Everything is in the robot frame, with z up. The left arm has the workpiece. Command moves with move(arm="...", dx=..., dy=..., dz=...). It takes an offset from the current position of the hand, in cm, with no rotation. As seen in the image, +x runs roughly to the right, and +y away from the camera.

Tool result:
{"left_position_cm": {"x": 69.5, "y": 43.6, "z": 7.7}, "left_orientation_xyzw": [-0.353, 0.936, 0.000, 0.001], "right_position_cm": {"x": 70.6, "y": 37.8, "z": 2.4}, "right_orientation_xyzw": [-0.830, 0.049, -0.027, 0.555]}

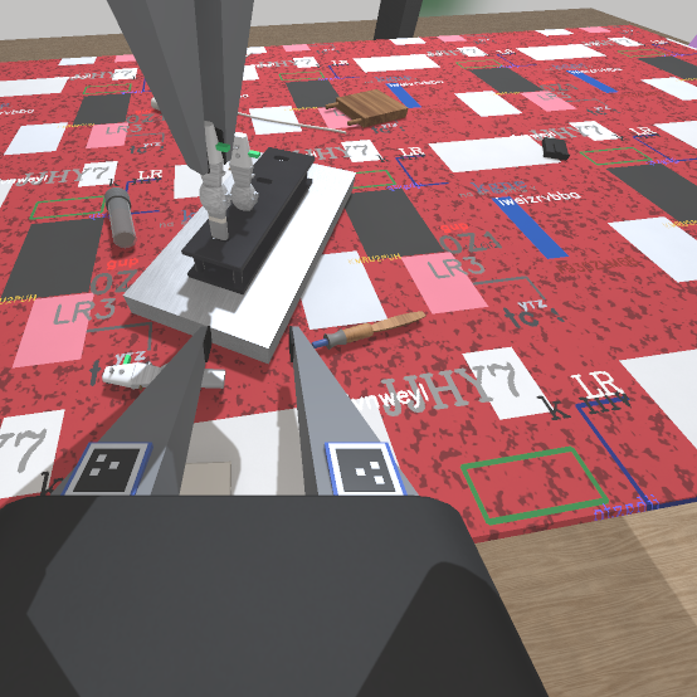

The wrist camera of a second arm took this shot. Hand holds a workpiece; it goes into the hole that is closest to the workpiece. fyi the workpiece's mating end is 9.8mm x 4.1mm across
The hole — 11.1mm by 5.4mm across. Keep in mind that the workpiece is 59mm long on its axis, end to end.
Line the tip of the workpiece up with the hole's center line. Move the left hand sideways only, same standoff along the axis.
move(arm="left", dx=0.0, dy=0.0, dz=0.0)
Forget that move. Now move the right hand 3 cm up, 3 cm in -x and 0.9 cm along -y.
move(arm="right", dx=-3.0, dy=-0.9, dz=3.0)
